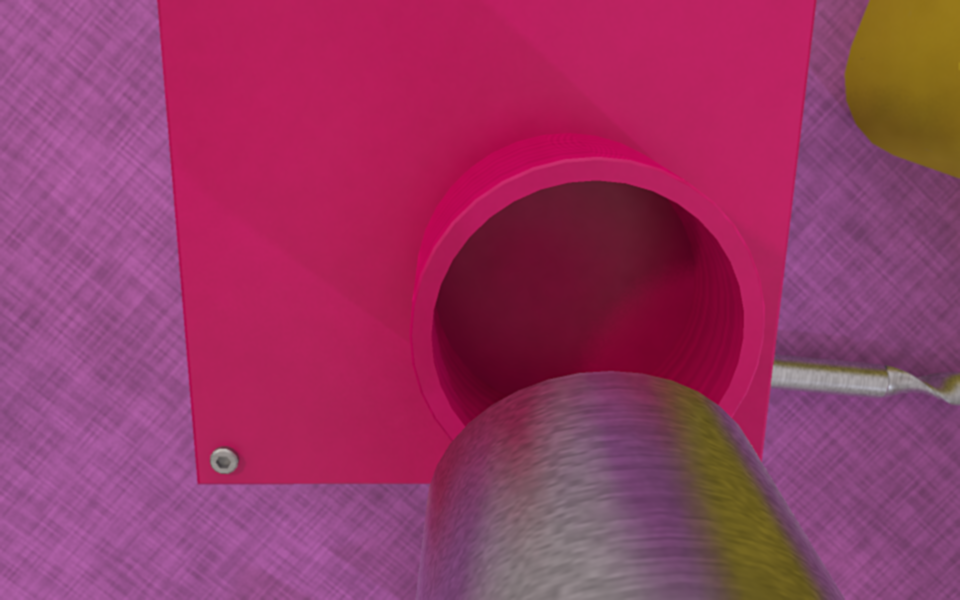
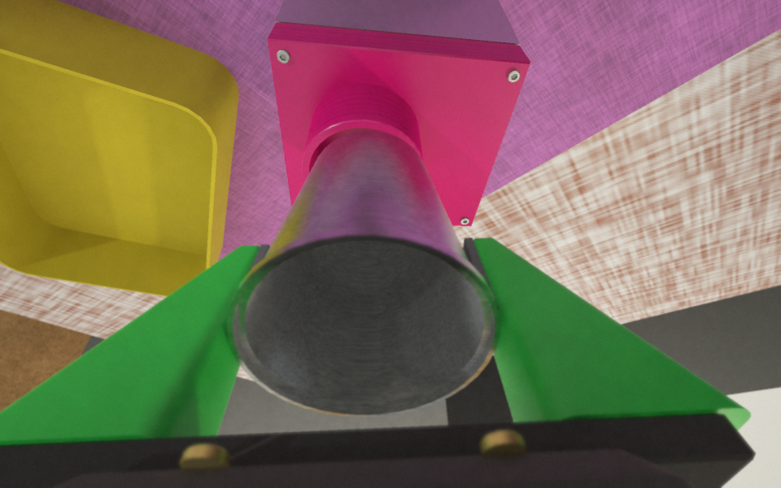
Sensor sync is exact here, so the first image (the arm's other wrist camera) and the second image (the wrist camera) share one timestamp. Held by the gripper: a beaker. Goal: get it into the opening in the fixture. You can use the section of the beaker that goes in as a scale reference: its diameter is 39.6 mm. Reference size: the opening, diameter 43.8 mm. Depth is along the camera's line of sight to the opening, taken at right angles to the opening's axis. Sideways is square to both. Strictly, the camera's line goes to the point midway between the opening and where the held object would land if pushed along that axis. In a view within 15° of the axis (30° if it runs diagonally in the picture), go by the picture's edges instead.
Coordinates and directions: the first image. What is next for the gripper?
Swing the beaker's back end 4° right and 12° toward the camera, pivoting on its tip. Move the beaker 7 mm right and 12 mm toward the camera. Then guide it straight in.
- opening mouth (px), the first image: [588, 336]
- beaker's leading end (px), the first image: [593, 509]
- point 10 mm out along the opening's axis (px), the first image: [600, 362]
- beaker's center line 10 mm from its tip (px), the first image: [607, 573]
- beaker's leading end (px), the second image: [370, 187]
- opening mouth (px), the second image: [363, 175]
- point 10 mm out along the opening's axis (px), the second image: [362, 191]
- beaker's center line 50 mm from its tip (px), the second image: [367, 288]
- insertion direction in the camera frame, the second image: [-0.03, -0.74, 0.67]
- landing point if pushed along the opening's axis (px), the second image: [370, 147]
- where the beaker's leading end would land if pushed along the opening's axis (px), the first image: [567, 425]
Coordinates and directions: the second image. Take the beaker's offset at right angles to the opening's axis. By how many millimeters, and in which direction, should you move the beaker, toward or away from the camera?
13 mm away from the camera
